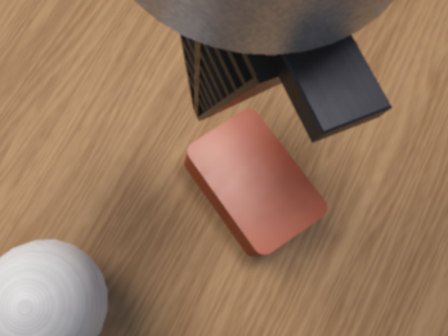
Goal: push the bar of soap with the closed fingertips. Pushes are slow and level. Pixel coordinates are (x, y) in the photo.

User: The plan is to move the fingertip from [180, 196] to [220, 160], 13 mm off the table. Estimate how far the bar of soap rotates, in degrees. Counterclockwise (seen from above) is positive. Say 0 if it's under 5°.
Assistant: -22
